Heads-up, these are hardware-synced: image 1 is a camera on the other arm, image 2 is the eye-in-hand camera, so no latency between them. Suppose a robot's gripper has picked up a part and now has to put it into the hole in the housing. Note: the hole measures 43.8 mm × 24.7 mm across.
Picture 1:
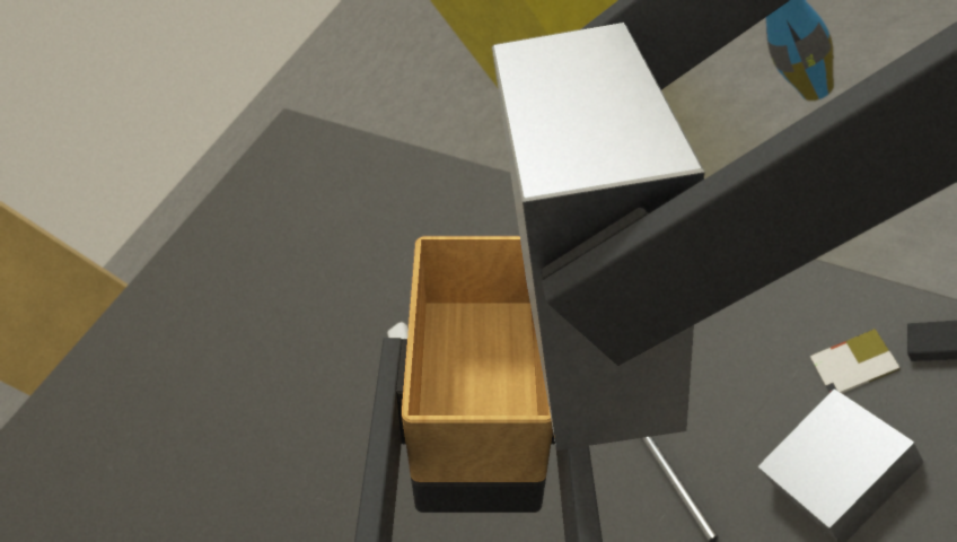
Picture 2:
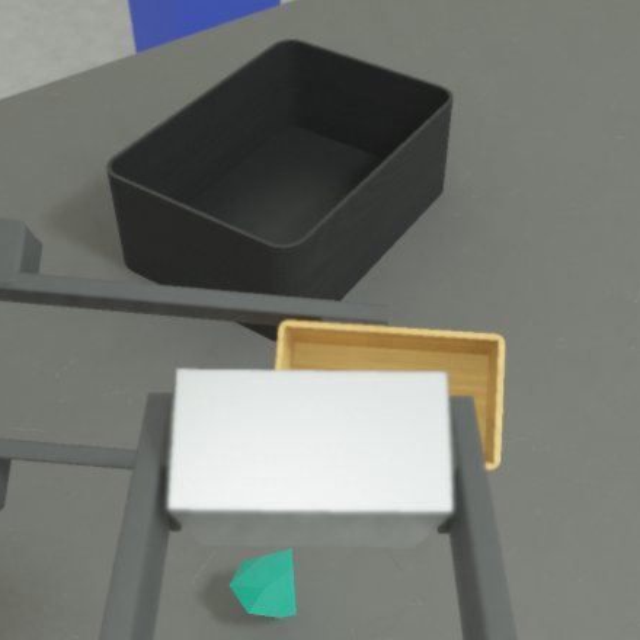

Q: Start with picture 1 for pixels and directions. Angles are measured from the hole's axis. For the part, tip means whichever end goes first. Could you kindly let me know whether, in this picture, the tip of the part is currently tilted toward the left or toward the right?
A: The tip is tilted toward the right.
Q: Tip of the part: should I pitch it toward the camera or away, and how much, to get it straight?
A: Away, 4°
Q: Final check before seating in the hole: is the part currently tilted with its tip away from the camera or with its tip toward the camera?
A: It is tilted with its tip 4° toward the camera.
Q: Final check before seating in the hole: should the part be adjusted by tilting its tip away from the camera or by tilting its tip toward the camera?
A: It should be adjusted by tilting its tip 4° away from the camera.
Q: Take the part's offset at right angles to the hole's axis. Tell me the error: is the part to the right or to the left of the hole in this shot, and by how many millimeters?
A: To the right, 22.2 millimeters
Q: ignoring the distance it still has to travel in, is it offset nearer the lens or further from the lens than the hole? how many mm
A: nearer the lens, 10.8 mm
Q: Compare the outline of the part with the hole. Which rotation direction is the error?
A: Counterclockwise
